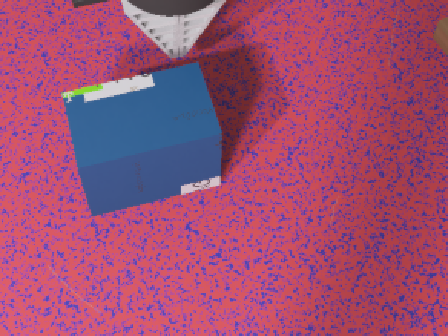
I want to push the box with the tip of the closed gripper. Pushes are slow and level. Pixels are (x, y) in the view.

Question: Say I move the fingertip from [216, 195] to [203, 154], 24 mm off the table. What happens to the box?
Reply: It slides, and turns counterclockwise by about 20° (seen from above).
